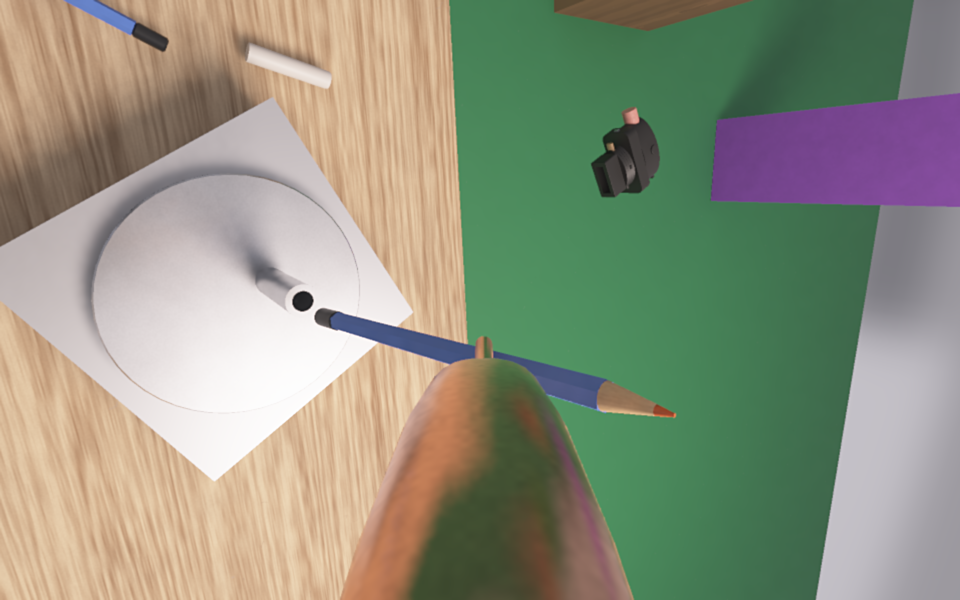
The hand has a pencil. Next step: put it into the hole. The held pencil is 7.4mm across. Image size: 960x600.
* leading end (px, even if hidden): [321, 316]
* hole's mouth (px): [303, 301]

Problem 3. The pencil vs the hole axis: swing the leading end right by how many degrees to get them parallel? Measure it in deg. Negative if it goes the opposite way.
7

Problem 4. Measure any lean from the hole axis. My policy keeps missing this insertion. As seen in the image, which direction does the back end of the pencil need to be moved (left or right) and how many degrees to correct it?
Left, 7 degrees

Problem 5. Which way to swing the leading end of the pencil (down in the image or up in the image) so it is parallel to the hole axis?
up
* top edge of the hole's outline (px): [302, 290]
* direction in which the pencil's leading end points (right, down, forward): [-0.69, -0.10, 0.72]
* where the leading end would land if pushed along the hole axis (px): [304, 305]
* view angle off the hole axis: 20°
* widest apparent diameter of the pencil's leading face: 14 px
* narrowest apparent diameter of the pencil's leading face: 13 px

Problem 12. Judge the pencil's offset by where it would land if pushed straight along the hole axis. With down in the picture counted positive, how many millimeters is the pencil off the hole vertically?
2.1 mm

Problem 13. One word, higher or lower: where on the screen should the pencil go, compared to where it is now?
higher
